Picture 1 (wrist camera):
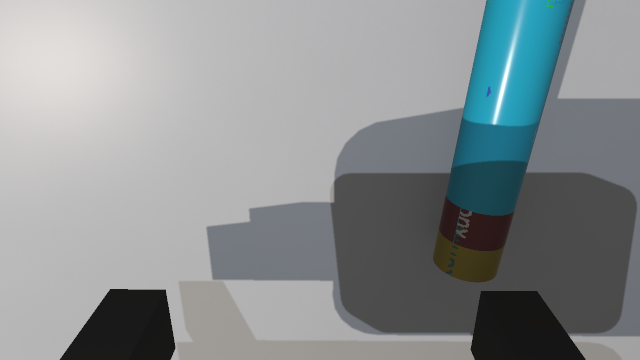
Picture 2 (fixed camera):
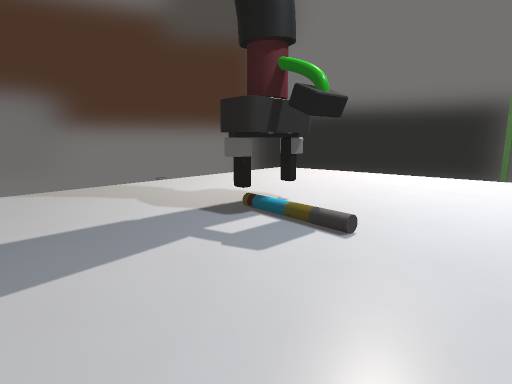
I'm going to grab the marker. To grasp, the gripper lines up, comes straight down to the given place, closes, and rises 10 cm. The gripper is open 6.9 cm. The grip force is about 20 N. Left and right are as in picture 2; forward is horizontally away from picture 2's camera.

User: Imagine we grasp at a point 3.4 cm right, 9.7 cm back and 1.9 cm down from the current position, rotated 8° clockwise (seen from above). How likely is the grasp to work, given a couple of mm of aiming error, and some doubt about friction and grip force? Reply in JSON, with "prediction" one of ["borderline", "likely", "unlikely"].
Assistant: {"prediction": "likely"}
